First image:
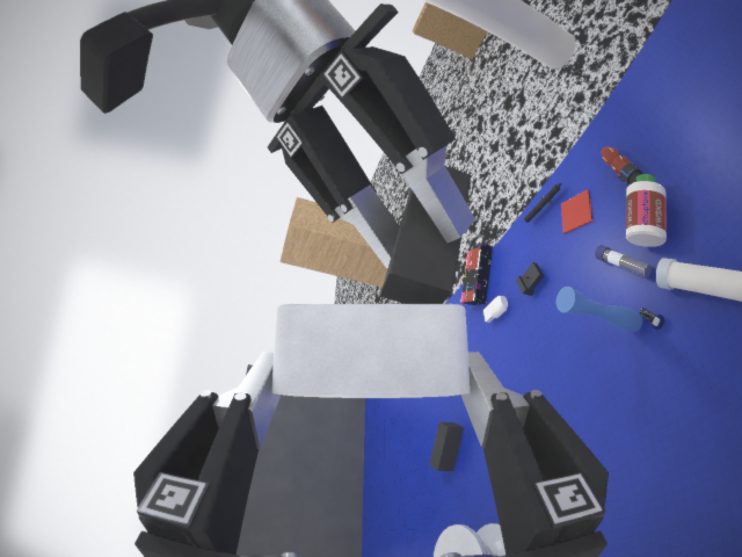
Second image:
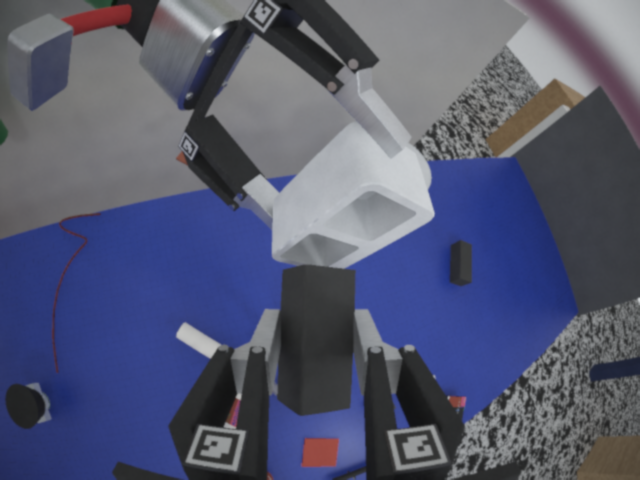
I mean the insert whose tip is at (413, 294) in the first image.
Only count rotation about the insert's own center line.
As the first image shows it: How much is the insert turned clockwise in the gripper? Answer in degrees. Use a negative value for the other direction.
-29

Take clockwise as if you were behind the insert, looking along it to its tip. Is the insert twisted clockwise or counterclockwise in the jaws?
clockwise

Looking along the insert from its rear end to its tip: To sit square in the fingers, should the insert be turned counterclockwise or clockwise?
counterclockwise
